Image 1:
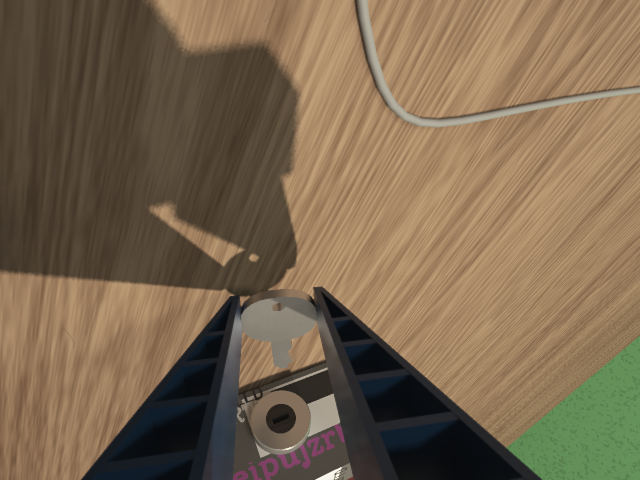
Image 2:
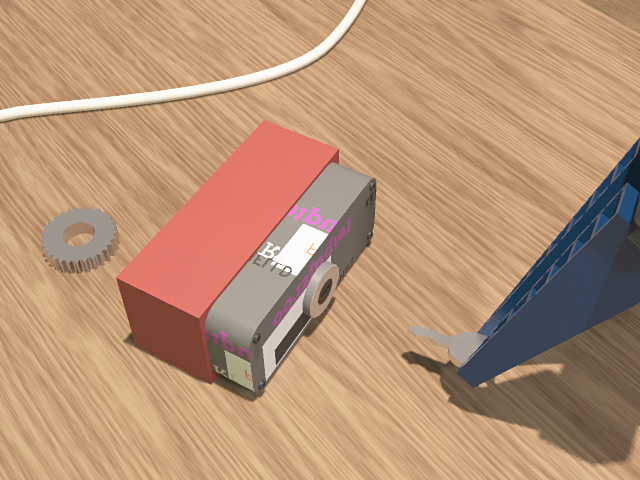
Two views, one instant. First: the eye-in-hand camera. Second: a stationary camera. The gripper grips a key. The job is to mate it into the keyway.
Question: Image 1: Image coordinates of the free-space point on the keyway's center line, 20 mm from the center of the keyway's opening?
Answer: (282, 395)
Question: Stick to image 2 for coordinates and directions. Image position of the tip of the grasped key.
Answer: (408, 329)
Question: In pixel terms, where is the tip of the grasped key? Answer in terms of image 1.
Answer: (283, 365)
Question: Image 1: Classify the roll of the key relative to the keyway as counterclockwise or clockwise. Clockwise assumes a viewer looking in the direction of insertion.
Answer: Clockwise
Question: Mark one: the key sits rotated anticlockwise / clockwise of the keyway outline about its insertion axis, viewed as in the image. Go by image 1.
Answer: clockwise
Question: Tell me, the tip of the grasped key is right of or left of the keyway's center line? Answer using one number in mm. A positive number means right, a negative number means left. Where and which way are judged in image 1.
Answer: 0
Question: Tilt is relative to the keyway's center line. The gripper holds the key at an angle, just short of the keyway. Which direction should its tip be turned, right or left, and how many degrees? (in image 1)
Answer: Left, 4 degrees
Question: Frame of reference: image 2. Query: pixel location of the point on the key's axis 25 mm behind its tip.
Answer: (462, 348)
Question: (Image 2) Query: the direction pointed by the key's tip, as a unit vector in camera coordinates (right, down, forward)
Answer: [-0.91, -0.29, 0.30]
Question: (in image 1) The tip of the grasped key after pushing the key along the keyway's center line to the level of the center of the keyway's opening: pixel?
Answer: (281, 418)
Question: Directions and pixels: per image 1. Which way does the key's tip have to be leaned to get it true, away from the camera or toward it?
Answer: Toward
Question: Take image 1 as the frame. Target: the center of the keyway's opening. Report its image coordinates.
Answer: (281, 418)
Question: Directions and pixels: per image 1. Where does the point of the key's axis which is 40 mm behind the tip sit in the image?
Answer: (277, 298)
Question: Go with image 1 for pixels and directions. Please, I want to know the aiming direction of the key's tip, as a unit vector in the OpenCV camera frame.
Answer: [-0.02, 0.71, 0.70]
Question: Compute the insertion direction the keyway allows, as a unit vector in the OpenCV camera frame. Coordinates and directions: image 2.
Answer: [-0.87, -0.37, 0.34]
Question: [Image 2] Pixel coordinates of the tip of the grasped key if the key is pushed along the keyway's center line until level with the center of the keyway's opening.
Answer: (325, 291)
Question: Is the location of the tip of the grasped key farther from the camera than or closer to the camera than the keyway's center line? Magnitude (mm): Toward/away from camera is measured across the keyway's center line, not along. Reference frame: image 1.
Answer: 0 mm
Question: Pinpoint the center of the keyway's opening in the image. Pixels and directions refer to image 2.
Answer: (325, 291)
